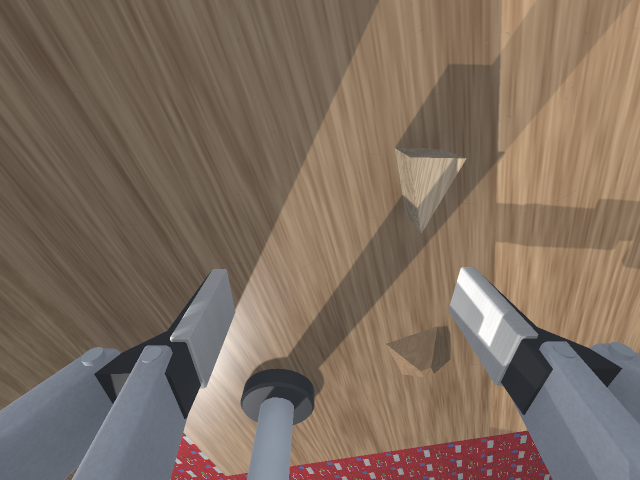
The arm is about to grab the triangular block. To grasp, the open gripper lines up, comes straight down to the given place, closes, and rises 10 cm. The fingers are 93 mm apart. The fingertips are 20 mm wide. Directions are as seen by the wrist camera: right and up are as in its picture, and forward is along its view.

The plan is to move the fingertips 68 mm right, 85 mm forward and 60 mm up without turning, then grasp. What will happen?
It's held firmly, and lifts cleanly.

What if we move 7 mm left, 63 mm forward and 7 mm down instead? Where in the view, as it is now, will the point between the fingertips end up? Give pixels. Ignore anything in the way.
[323, 282]

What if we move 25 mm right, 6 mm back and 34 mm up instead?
[407, 207]
